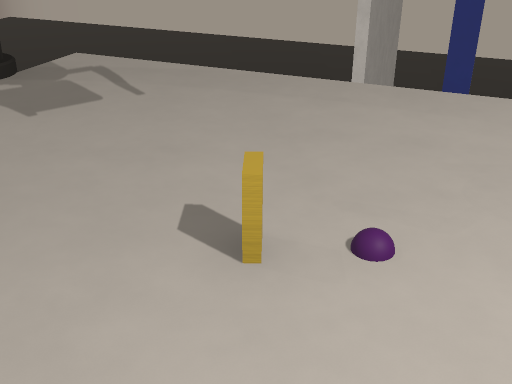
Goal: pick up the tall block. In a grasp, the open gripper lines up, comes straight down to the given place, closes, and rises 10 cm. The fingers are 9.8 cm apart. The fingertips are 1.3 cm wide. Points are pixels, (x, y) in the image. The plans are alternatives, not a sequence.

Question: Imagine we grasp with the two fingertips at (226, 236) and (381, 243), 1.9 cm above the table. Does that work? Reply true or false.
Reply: false

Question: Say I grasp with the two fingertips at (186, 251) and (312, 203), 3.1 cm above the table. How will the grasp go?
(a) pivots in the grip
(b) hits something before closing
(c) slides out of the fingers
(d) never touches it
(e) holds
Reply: c

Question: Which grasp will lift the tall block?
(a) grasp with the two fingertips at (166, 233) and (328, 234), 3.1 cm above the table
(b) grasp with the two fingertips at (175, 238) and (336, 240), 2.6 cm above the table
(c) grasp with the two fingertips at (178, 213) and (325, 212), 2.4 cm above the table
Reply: (c)

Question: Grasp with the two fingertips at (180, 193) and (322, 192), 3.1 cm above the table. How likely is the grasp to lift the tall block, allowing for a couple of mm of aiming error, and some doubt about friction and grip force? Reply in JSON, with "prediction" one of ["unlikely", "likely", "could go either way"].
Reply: {"prediction": "could go either way"}
